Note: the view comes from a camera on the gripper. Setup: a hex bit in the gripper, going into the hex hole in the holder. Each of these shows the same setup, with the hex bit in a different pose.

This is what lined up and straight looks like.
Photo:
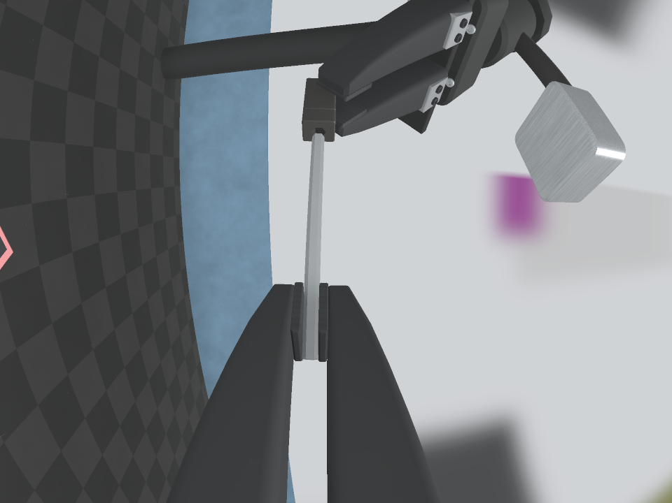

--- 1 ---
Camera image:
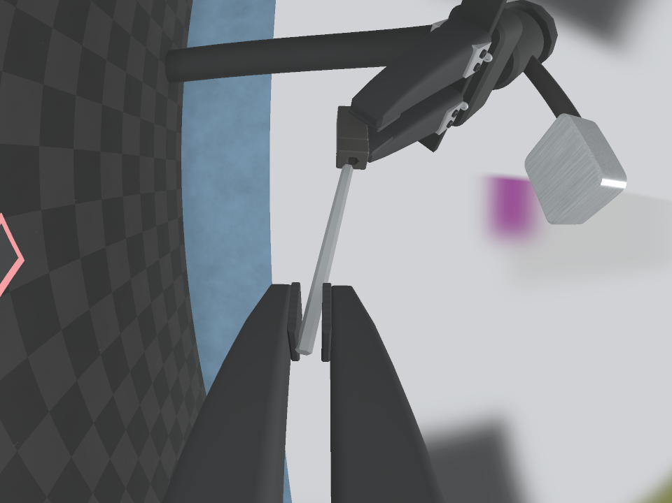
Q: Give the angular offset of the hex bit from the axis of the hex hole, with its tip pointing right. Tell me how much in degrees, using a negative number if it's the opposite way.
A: 9

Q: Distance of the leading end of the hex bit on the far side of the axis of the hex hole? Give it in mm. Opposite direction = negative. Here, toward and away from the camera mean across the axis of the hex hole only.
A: 3

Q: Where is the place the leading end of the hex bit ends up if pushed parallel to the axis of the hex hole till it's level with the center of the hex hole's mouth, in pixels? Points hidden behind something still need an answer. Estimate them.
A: (347, 166)

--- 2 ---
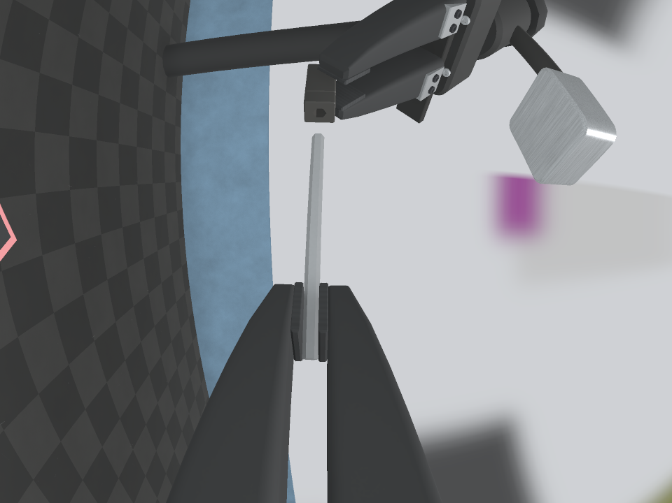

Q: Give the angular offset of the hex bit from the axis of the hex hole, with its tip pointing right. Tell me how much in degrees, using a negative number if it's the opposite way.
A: 0

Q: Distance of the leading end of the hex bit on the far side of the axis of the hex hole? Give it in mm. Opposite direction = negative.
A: 0

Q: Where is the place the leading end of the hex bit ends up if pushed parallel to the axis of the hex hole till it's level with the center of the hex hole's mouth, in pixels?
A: (319, 113)

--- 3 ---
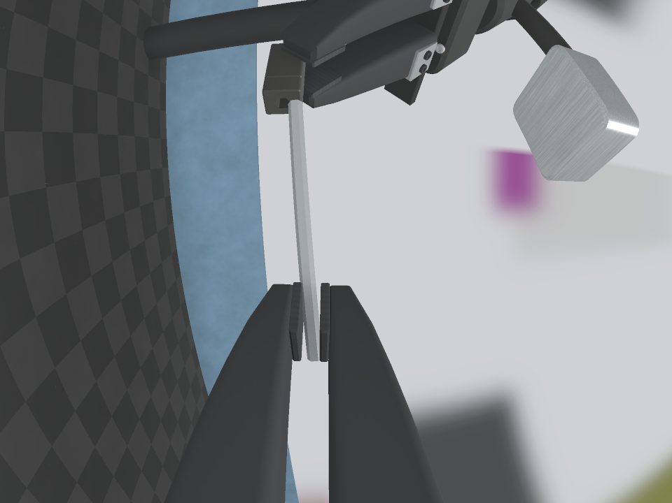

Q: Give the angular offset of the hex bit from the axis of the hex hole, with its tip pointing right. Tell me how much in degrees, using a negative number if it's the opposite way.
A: -7

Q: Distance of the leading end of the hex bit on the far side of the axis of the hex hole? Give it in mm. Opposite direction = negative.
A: -3

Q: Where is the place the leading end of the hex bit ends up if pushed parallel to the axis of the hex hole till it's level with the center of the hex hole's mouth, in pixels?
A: (295, 97)

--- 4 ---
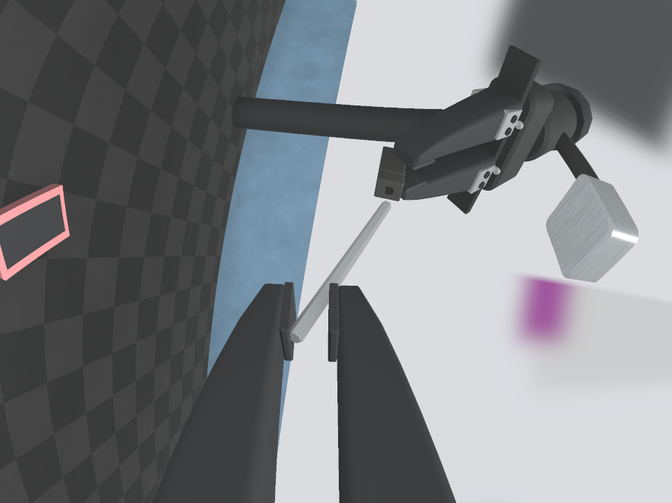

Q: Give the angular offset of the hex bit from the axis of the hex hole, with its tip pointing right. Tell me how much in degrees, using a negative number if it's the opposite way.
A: 13

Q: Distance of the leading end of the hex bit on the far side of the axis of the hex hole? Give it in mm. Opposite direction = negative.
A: -3

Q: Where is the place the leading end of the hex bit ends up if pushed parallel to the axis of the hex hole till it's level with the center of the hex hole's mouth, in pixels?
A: (389, 185)

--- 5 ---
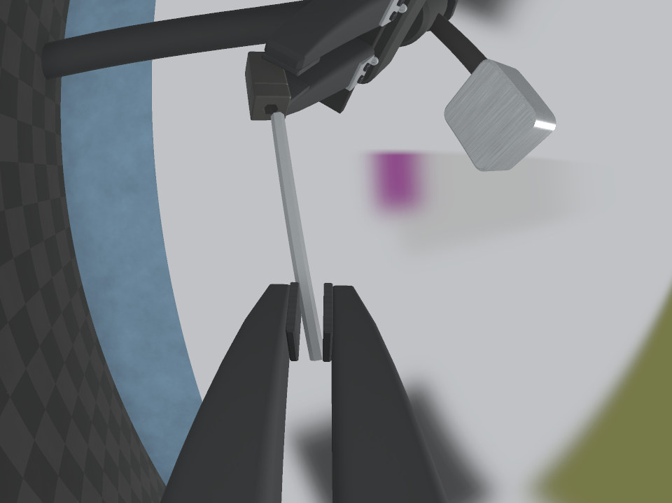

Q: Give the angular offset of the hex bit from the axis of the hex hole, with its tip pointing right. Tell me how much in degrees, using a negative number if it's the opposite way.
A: 3

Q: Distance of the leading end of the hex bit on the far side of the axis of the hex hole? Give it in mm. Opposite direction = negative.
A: 1

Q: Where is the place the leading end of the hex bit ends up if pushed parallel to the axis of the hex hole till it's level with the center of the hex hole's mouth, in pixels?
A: (276, 111)

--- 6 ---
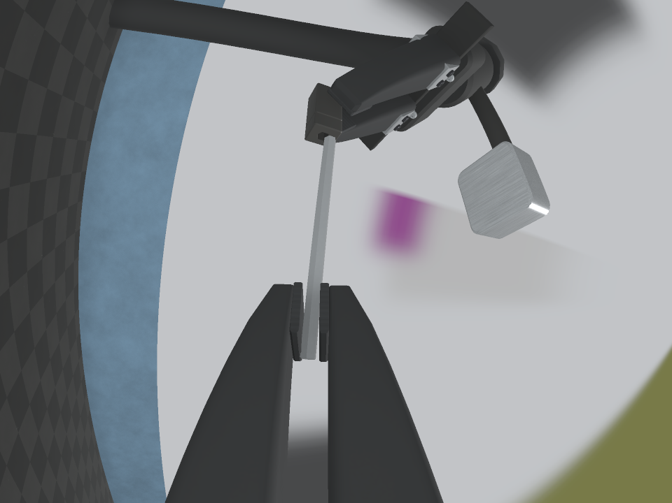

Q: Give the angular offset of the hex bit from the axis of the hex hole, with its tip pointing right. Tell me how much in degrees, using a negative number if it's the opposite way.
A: 3

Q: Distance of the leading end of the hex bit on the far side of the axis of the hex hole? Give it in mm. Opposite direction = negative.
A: -8

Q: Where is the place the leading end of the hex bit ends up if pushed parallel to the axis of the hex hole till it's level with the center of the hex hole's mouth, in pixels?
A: (330, 121)

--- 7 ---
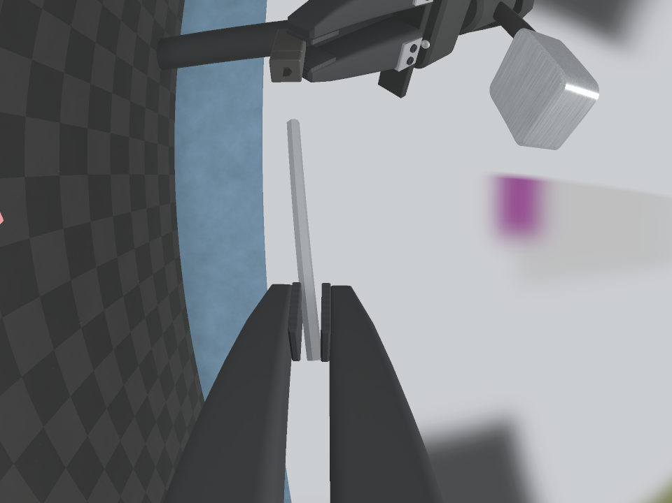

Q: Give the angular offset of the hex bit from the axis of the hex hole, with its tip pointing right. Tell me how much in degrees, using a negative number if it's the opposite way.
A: -9

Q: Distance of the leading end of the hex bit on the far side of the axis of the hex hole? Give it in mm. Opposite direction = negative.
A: 2

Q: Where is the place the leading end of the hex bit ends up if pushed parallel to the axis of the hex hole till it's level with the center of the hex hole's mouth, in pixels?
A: (299, 77)
